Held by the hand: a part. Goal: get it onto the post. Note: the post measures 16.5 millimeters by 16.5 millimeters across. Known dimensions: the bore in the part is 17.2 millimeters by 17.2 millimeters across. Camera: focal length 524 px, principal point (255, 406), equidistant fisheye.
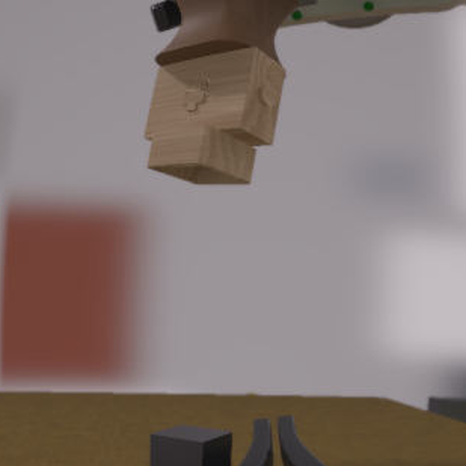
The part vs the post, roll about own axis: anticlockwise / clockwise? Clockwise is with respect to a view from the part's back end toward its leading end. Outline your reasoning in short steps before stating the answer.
Across its leading end, its midline runs from (171, 176) to (228, 174)
Matched to the post, that would run from (166, 174) to (232, 176)
So it's rolled about 11° clockwise
Answer: Clockwise

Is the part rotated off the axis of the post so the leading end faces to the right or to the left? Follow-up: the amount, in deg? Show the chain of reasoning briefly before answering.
Leading end at (198, 175)
50 mm back along its center line: (230, 16)
If it were straight, that would be at (211, 20)
The difference has a component of 18.8 px to the right
At about 3.51 px/mm, that's 18.8 / 3.51 = 5.4 mm
Its back end leans asin(5.4 / 50) = 6° that way, so its leading end points to the left
Answer: Left, 6 degrees

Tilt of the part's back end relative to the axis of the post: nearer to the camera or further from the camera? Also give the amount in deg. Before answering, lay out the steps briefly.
If it were straight, the part would be seen about 106° from end-on
It's seen about 102° from end-on
Its back end leans 106 - 102 = 4° nearer to the camera, so its leading end points further from the camera
Answer: Nearer, 4 degrees

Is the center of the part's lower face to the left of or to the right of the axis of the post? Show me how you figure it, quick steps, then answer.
Leading end at (198, 175), post at (192, 432)
Gap along the axis ≈ 69.8 mm
Pushed straight on, it lands at (186, 434)
Its miss has a component of 5.0 px to the left
Scale that way ≈ 3.68 px/mm
Offset = 5.0 / 3.68 = 1.4 mm
Answer: Left

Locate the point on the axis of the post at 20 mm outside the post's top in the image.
(194, 359)

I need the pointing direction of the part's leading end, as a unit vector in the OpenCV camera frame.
[-0.16, 0.96, 0.21]
